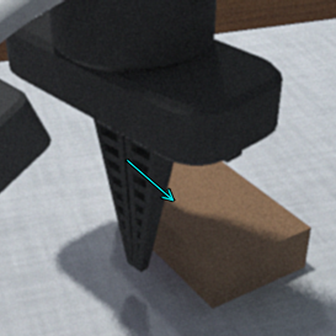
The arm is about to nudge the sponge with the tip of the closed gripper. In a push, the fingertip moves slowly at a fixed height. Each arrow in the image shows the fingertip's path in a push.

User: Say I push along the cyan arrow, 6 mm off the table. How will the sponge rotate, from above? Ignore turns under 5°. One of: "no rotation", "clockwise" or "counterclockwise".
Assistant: no rotation
